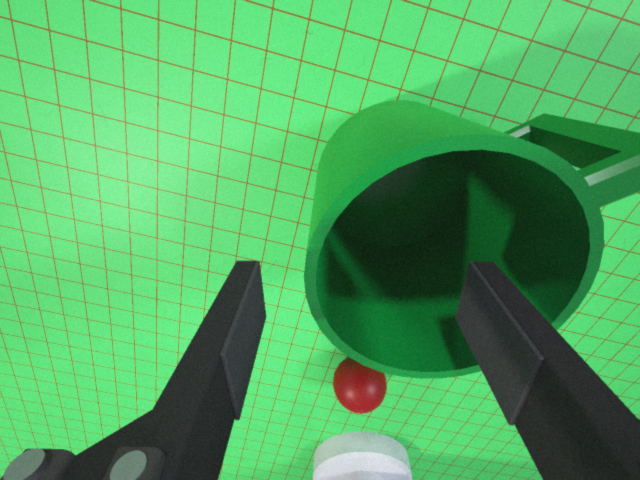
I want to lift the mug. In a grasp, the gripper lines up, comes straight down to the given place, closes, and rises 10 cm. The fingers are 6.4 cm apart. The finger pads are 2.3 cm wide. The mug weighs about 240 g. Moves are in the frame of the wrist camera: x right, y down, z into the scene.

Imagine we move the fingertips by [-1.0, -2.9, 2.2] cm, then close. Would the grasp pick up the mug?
Yes
